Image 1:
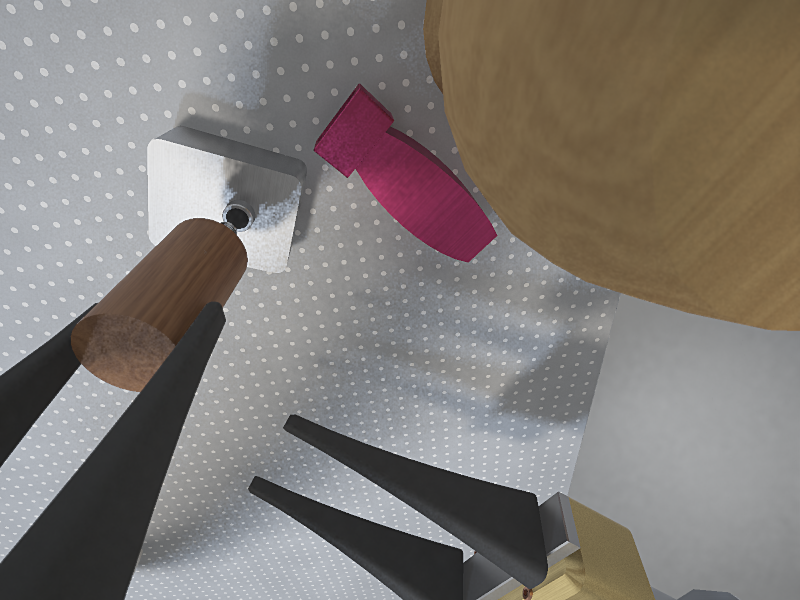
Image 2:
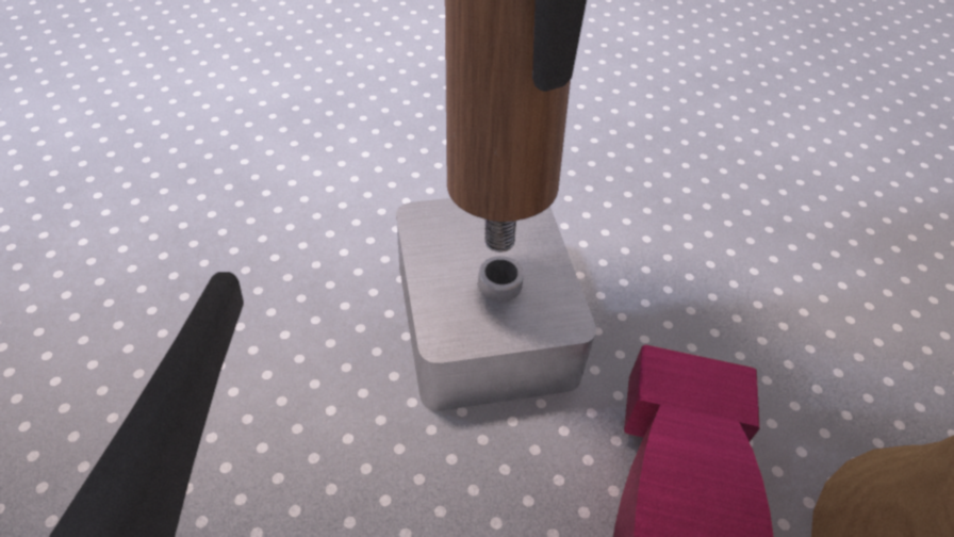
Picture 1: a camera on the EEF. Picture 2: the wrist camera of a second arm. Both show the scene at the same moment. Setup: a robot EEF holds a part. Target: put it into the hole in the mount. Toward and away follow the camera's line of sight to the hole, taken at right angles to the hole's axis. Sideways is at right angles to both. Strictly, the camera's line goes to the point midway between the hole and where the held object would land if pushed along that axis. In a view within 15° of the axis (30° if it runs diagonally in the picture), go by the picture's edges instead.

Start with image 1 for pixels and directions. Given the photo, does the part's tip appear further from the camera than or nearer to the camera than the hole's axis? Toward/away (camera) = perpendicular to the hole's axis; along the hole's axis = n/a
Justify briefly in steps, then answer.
Image 1: leading end at [227, 230], hole at [237, 218]
Image 2: leading end at [499, 242], hole at [501, 271]
Let g be the gap along the axis, d the offset away from image 1's camera, and s the offset to the right in image 1
s ≈ -0.9 mm
In image 1 it looks 5.9 mm out along the axis: 0.46 g + 0.89 d = 5.9
In image 2 it looks 7.4 mm out along the axis: 0.65 g + 0.04 d - 0.76 s = 7.4
Solving: g = 10.3 mm, d = 1.3 mm
Answer: further

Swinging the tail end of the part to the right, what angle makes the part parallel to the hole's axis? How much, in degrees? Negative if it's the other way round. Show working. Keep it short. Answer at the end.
Leading end at [227, 230]
50 mm back along its center line: [168, 305]
If it were straight, that would be at [181, 304]
The difference has a component of 11.0 px to the left
At about 3.92 px/mm, that's 11.0 / 3.92 = 2.8 mm
Its tail end leans asin(2.8 / 50) = 3° that way, so its leading end points to the right
Answer: 3

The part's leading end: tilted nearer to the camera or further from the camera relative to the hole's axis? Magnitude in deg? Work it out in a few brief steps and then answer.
If it were straight, the part would be seen about 29° from end-on
It's seen about 32° from end-on
Its tail end leans 32 - 29 = 3° further from the camera, so its leading end points nearer to the camera
Answer: nearer, 3°

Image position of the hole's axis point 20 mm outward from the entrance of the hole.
[224, 240]

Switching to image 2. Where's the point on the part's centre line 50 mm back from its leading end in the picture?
[508, 63]

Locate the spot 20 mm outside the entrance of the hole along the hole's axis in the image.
[507, 218]

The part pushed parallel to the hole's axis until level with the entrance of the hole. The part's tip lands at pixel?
[496, 268]

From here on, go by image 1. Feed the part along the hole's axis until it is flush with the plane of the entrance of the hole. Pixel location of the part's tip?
[233, 219]

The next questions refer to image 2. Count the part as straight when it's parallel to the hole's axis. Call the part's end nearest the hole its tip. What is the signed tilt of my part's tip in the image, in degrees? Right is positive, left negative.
2°

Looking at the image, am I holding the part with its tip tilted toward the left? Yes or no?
No

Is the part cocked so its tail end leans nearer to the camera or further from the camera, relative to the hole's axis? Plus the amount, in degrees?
further, 3°

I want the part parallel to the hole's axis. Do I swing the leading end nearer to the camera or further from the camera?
further
